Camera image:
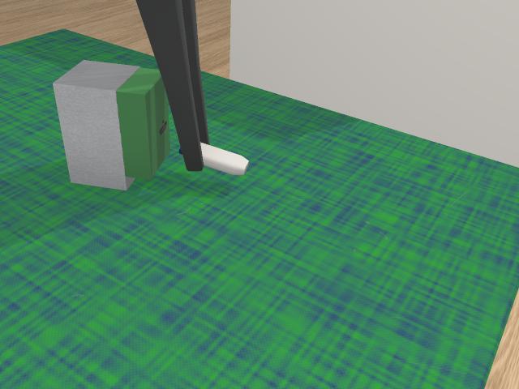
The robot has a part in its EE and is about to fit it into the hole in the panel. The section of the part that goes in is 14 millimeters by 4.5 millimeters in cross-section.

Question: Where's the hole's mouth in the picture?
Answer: (163, 128)

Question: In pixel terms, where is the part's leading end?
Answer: (182, 147)

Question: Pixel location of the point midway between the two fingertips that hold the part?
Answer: (199, 161)

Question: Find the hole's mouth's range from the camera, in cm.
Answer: 34.7 cm

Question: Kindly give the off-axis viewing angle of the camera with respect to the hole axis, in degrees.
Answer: 72 deg

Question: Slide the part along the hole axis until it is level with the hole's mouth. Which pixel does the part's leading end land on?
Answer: (164, 144)

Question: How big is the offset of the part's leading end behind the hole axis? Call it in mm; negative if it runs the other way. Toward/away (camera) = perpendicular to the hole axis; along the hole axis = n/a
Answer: 6

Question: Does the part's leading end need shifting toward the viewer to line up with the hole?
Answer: yes

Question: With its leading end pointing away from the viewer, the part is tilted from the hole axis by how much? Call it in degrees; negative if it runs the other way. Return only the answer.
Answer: -2

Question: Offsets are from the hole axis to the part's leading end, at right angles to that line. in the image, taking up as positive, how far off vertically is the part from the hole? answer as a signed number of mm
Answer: -10 mm

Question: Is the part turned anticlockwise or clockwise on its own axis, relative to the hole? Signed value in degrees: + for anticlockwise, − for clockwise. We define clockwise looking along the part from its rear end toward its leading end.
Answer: 0

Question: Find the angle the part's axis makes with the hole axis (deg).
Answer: 11 deg
